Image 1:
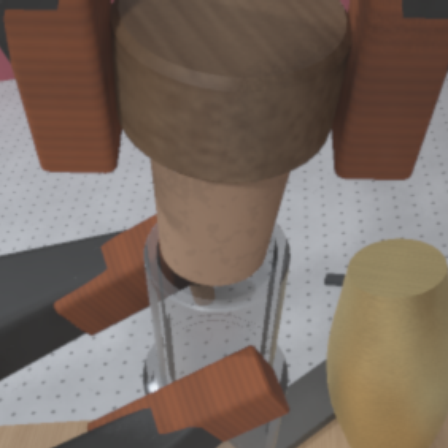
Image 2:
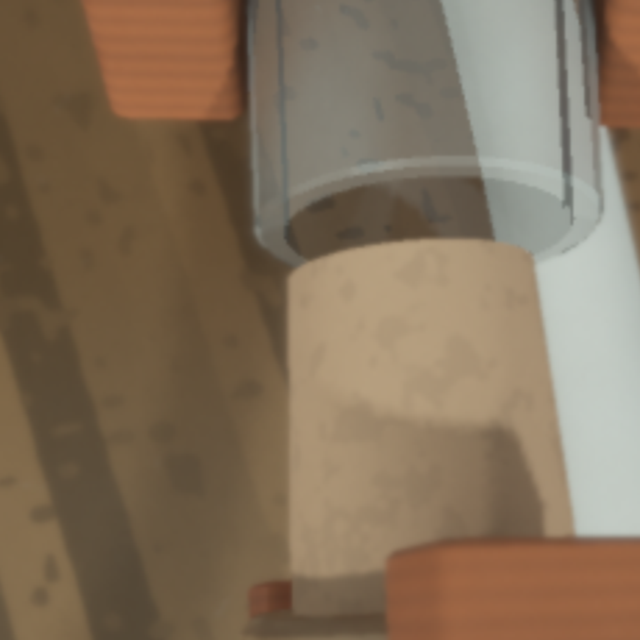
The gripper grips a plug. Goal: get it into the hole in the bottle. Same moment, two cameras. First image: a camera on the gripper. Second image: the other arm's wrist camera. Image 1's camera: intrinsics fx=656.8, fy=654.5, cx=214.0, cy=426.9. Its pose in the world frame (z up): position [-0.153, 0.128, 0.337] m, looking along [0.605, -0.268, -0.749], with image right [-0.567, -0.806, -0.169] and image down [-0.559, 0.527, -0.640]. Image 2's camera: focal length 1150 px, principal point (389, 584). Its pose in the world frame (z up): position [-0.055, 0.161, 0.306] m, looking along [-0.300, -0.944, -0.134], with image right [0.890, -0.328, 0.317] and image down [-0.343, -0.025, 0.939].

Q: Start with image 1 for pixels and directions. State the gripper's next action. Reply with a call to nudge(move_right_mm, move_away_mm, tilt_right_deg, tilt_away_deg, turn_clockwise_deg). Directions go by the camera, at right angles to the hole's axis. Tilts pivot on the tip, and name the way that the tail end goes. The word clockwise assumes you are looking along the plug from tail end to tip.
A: nudge(0.6, 1.7, -3, -3, 0)

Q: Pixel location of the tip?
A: (213, 245)

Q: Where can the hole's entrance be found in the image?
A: (217, 251)

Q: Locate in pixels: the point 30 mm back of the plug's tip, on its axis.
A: (228, 68)

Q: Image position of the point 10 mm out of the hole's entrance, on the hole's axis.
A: (217, 207)

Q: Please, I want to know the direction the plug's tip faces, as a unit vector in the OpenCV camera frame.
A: [-0.06, 0.50, 0.86]

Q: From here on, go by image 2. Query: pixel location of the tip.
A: (410, 273)

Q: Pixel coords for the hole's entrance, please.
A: (428, 232)

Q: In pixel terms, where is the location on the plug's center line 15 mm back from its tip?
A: (427, 483)

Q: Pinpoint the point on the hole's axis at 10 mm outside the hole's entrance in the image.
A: (434, 370)

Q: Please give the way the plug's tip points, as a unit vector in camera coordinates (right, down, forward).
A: [-0.08, -1.00, -0.03]

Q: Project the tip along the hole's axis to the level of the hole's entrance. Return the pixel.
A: (409, 228)

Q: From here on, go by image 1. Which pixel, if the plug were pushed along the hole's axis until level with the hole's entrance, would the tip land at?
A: (213, 258)
